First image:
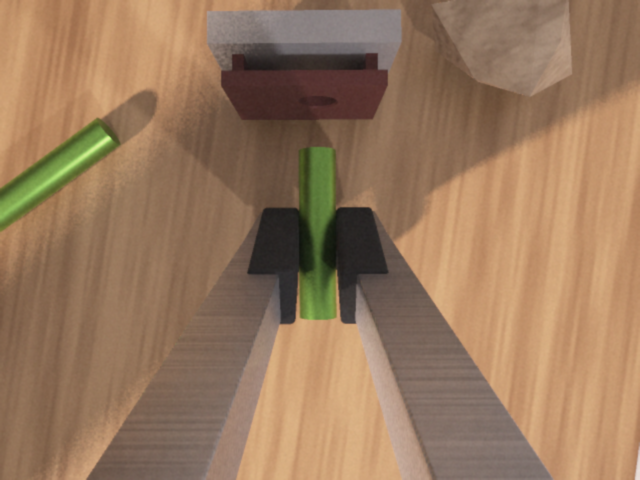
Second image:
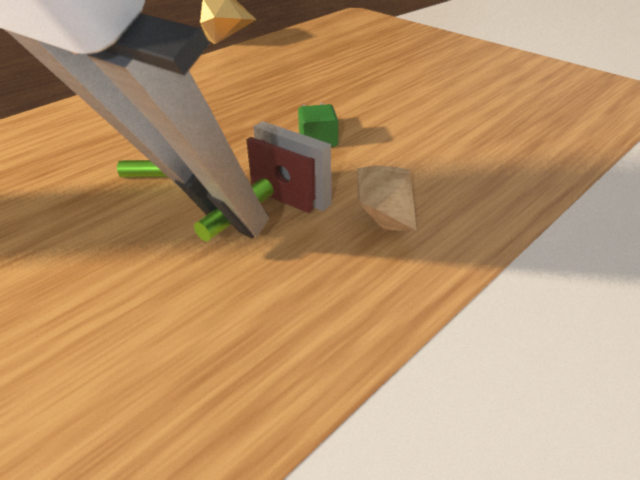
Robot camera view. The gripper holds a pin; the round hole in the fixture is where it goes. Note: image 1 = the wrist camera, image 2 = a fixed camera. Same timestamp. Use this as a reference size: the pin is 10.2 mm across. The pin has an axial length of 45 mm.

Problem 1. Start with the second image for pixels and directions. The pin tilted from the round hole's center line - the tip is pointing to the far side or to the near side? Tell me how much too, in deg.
0 degrees
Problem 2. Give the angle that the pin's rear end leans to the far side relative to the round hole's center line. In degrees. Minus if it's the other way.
0
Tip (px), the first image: x=317, y=150
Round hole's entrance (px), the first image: x=316, y=102
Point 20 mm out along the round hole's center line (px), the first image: x=317, y=175
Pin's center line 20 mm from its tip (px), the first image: x=317, y=223
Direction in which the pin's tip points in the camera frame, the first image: [-0.01, -1.00, 0.02]
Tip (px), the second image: x=265, y=187
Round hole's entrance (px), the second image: x=281, y=174
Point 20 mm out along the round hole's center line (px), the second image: x=256, y=192
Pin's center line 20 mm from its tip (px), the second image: x=239, y=205
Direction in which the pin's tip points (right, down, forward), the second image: [0.58, -0.51, 0.64]
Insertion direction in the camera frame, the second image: [0.58, -0.51, 0.64]
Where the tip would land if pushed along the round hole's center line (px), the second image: x=281, y=176
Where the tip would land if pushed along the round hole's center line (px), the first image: x=316, y=103
